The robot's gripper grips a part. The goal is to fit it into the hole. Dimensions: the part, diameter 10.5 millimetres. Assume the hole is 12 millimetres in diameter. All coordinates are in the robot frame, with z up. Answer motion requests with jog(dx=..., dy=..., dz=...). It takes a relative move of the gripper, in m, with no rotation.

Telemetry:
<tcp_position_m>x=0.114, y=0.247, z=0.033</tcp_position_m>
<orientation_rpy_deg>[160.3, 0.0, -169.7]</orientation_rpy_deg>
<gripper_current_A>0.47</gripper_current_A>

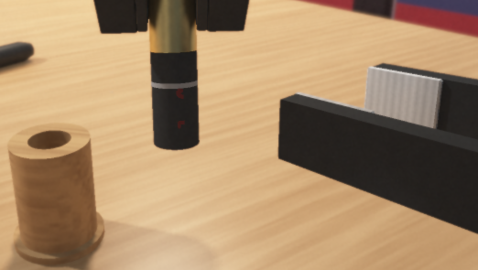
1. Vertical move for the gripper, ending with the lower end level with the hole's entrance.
jog(dx=0.000, dy=0.000, dz=-0.009)
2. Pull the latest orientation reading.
[160.3, 0.0, -169.7]
